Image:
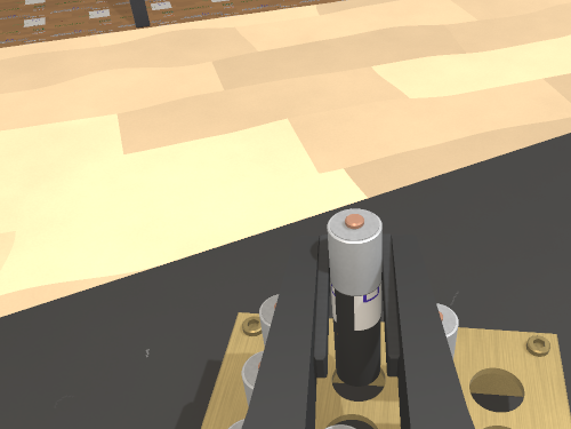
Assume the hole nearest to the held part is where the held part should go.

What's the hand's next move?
It's lined up and straight, so slide it straight in.
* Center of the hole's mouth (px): [358, 379]
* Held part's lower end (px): [358, 369]
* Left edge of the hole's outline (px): [331, 379]
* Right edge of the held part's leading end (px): [379, 369]
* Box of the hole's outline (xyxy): [331, 358, 385, 401]
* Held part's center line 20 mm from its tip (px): [356, 311]
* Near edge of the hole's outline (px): [359, 401]
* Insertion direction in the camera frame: [0.00, 0.73, 0.68]
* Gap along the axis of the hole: 3.9 mm
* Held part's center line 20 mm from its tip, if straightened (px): [357, 311]
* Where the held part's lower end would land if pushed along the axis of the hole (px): [358, 379]
